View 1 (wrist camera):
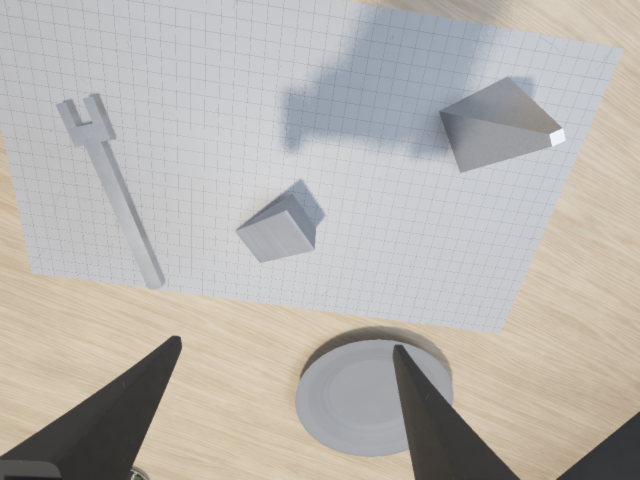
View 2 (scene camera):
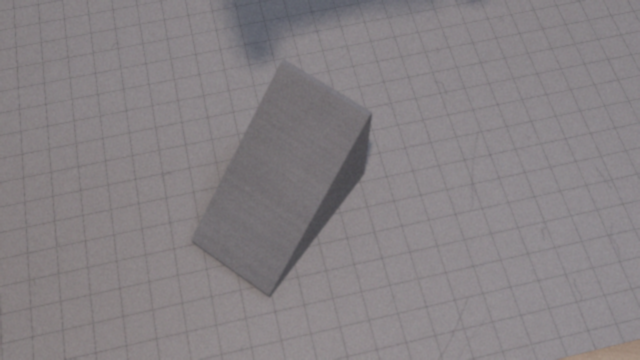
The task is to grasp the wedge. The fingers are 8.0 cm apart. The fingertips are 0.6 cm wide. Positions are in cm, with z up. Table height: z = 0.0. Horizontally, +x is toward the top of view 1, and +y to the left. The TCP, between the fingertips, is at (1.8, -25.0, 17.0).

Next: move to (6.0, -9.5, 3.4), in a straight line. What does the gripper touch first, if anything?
Nothing

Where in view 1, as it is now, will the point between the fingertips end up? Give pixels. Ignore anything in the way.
(89, 169)
